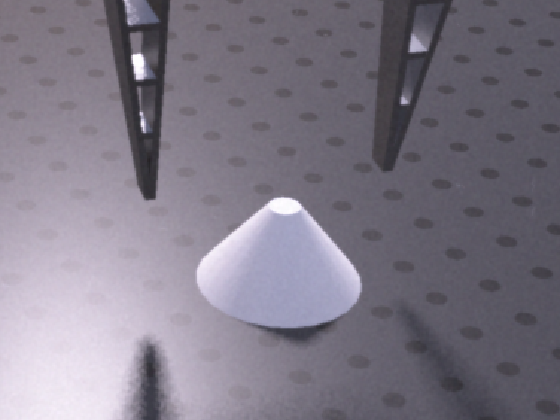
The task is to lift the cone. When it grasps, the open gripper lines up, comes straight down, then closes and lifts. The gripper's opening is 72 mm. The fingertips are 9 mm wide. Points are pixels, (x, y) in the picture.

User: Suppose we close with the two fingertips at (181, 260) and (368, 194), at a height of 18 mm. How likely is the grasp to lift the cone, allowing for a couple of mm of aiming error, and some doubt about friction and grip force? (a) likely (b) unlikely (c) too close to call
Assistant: c
